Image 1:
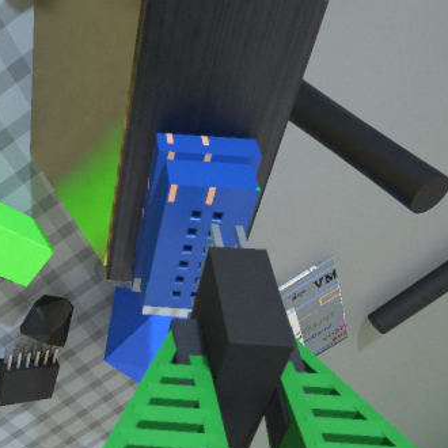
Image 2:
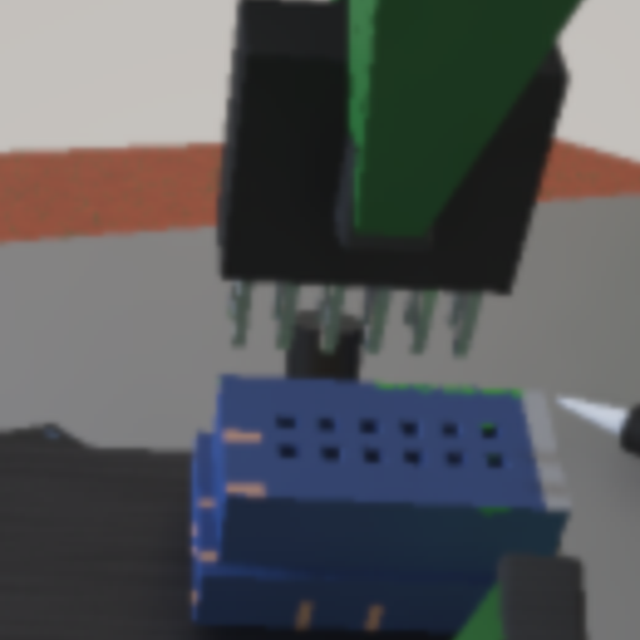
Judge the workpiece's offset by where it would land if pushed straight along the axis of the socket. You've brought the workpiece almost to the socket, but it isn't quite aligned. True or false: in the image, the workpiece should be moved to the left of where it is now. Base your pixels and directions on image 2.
False

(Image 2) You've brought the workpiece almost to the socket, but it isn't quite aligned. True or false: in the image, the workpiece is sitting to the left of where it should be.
True
